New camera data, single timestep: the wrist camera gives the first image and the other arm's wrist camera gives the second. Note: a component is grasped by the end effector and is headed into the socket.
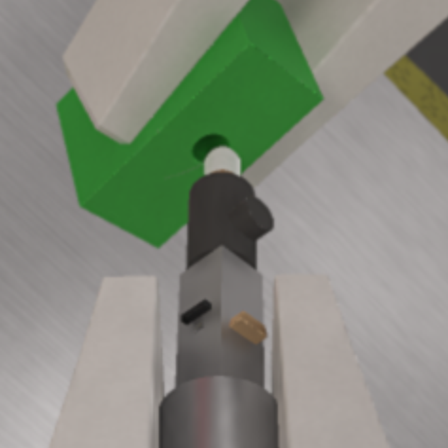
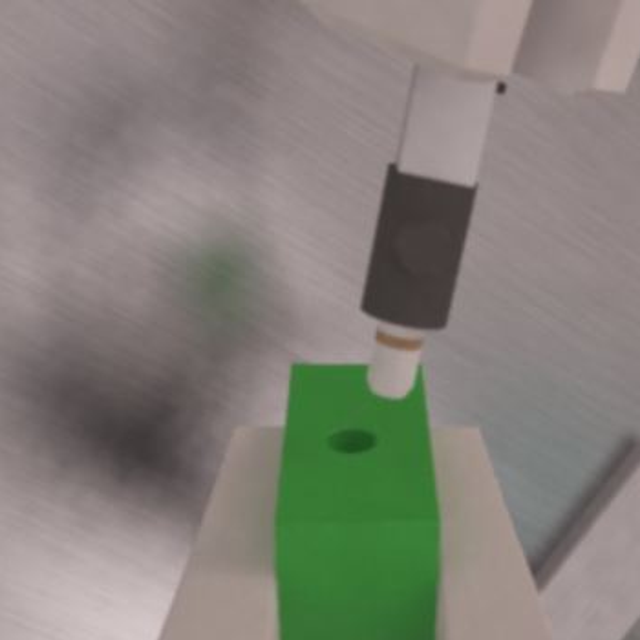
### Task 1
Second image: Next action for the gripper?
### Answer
Tilt the component's back end 11° left and 9° toward the camera, pivoting on its tip. Move the component 3.2 mm left and 3.0 mm away from the camera. Then guide it straight in.
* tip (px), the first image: [222, 157]
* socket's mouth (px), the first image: [211, 149]
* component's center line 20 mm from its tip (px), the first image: [221, 283]
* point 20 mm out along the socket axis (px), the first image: [252, 267]
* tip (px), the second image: [387, 392]
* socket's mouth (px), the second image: [351, 439]
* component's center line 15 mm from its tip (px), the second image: [423, 220]
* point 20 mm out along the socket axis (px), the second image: [350, 228]
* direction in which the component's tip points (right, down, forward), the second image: [-0.21, 0.91, 0.35]
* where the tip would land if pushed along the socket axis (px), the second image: [386, 456]
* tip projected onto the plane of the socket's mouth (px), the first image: [210, 121]
